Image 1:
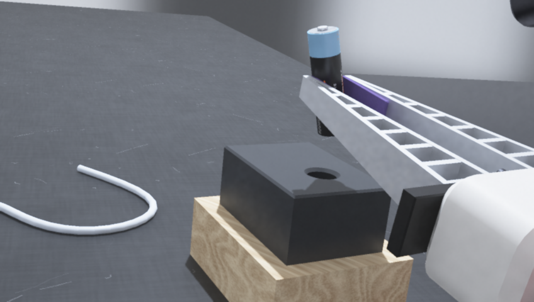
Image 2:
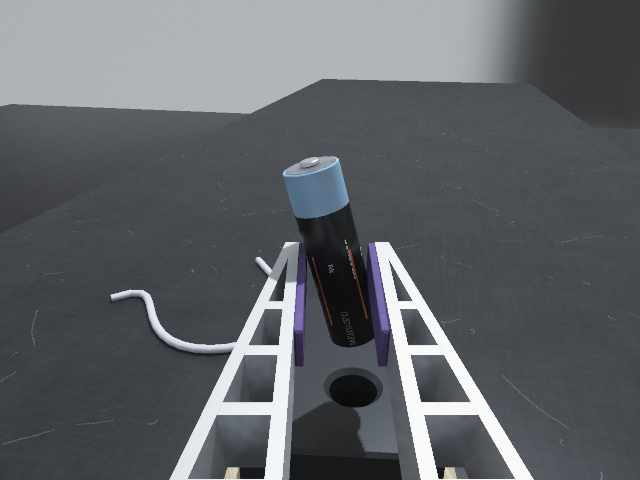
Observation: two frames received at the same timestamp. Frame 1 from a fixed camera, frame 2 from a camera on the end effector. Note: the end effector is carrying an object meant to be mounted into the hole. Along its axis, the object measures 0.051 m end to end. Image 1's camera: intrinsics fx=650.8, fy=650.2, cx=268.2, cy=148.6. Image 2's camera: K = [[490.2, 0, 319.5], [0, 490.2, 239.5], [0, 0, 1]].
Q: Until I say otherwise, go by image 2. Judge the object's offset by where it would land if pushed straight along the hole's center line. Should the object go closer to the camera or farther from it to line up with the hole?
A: Farther
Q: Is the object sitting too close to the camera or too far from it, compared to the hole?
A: Too close
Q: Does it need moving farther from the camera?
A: Yes.
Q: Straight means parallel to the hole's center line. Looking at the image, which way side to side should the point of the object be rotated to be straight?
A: Left
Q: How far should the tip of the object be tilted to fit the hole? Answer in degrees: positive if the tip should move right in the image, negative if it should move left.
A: -14°
